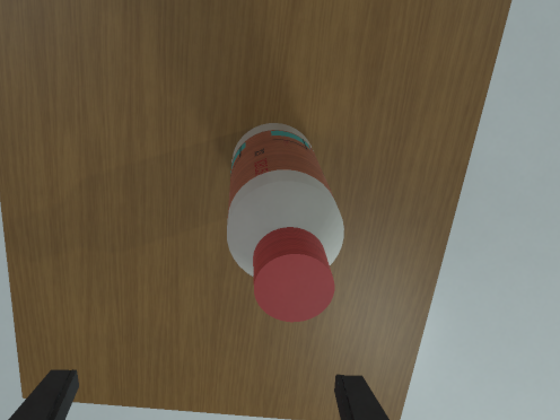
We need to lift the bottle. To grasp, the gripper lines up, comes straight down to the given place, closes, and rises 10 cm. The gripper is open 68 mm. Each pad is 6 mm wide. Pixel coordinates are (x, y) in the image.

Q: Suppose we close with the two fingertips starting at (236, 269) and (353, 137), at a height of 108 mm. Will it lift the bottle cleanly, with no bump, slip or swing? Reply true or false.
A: false
